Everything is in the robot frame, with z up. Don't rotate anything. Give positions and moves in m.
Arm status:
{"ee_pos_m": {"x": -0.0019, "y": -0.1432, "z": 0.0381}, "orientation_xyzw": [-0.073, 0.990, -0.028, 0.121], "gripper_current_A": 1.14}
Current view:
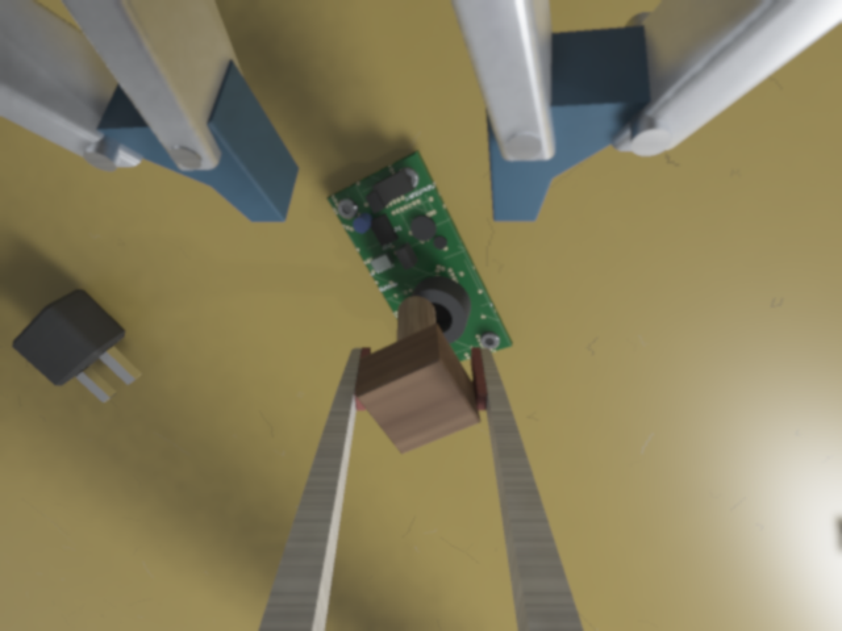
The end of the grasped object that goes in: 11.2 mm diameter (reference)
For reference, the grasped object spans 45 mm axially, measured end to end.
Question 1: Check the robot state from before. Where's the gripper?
{"x": -0.0019, "y": -0.1432, "z": 0.0381}

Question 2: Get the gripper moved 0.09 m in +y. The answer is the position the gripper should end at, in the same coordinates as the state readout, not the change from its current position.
{"x": -0.0019, "y": -0.0532, "z": 0.0381}
